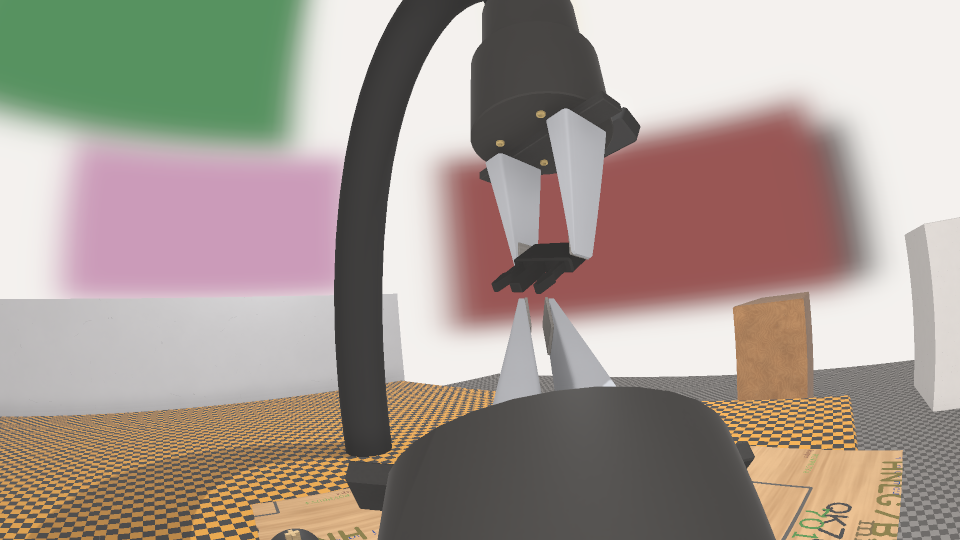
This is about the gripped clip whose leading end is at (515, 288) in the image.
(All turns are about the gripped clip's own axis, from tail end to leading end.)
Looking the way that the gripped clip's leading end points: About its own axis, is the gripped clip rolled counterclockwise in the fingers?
yes
